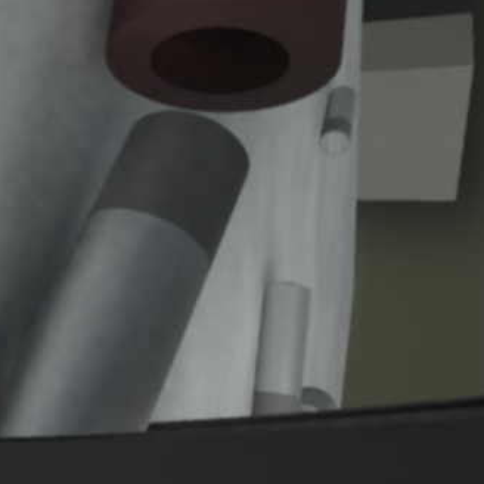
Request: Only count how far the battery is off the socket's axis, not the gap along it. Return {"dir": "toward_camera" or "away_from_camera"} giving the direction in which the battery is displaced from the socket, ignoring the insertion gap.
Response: {"dir": "away_from_camera"}
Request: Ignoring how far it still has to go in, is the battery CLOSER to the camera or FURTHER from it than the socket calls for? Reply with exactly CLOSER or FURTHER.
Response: FURTHER
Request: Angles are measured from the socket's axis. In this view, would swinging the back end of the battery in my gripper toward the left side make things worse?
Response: Yes
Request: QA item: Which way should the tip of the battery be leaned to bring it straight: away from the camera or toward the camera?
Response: The tip should be leaned 17° toward the camera.
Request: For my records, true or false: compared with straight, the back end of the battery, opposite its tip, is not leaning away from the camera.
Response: True
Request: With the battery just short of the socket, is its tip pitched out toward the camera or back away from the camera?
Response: Back away from the camera
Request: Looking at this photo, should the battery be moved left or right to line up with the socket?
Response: It should be moved right.
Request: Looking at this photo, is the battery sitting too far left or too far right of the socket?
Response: It's sitting too far left.
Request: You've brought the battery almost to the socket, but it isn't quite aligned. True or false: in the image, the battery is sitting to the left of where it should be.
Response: True
